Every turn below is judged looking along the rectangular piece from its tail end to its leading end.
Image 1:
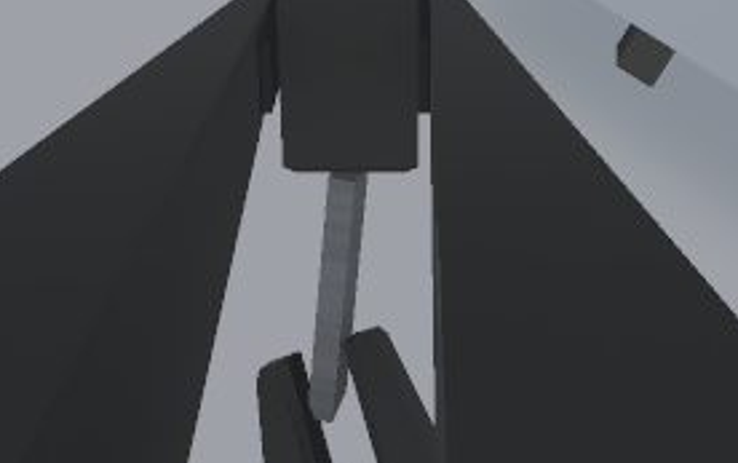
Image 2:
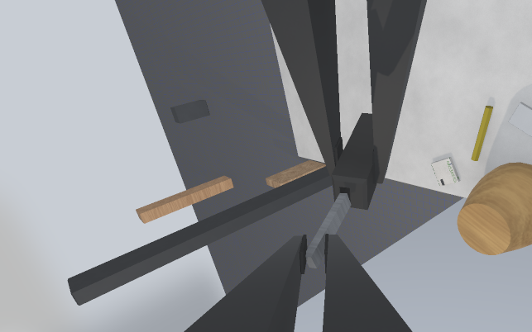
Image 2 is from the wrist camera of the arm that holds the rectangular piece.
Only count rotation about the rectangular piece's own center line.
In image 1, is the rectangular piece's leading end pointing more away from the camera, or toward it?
Toward
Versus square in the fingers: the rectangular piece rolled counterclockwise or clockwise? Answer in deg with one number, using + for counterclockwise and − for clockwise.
17.3
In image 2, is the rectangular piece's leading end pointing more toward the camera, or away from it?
Away
